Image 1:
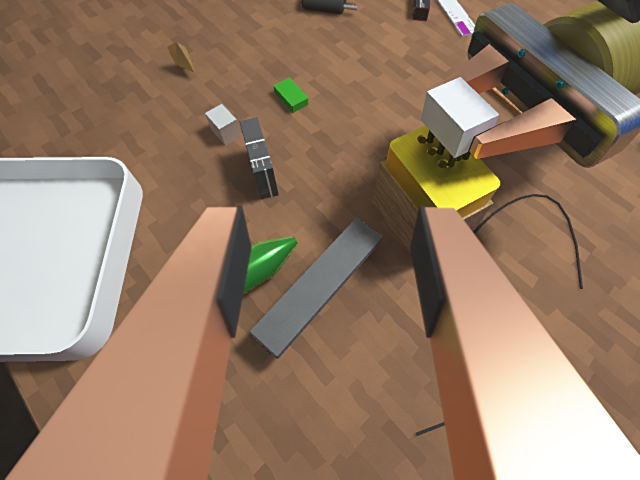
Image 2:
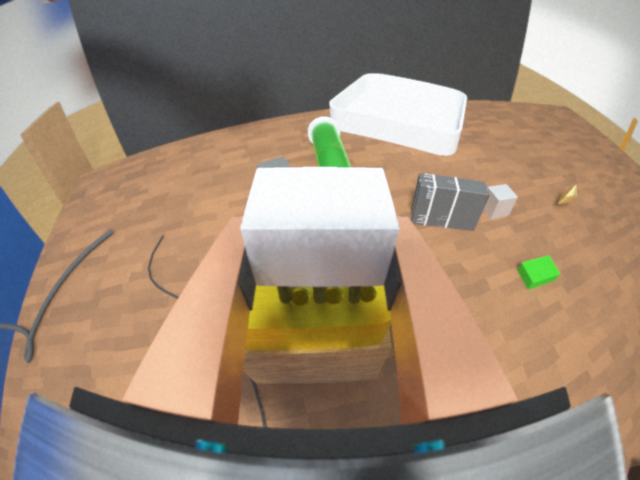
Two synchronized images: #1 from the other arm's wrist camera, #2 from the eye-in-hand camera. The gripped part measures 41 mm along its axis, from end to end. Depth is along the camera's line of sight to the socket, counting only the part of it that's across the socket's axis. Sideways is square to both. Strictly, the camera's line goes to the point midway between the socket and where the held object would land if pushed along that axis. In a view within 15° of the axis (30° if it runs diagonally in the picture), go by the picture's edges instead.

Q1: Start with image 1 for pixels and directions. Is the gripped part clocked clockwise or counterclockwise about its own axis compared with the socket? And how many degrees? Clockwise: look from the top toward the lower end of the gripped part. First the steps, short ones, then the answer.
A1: Across its lower end, its midline runs from (435, 135) to (459, 162)
Matched to the socket, that would run from (435, 136) to (460, 162)
So it's rolled about 2° clockwise
Answer: clockwise, 2°
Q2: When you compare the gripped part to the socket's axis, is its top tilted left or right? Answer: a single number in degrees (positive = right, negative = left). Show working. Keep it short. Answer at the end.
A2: Lower end at (447, 148)
30 mm back along its center line: (457, 116)
If it were straight, that would be at (460, 117)
The difference has a component of 3.0 px left
At about 1.65 px/mm, that's 3.0 / 1.65 = 1.8 mm
Its top leans asin(1.8 / 30) = 3° that way, so its lower end points right
Answer: -3
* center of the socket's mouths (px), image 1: (439, 147)
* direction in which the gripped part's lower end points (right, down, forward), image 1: [0.05, 0.46, 0.88]
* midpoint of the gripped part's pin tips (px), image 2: (319, 284)
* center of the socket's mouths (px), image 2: (332, 281)
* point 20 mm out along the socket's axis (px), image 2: (330, 247)
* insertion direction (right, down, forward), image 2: [0.05, 0.65, 0.76]
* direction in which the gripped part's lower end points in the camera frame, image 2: [0.00, 0.68, 0.74]
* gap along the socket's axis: 2.2 mm
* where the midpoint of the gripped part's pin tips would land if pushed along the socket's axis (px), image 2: (320, 287)
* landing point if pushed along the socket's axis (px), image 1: (446, 151)
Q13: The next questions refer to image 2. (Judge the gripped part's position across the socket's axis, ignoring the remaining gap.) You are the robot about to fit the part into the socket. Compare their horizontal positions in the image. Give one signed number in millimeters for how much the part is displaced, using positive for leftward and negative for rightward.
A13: +4.5 mm
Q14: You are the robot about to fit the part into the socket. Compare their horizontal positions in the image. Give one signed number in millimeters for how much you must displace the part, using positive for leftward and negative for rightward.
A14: -4.5 mm
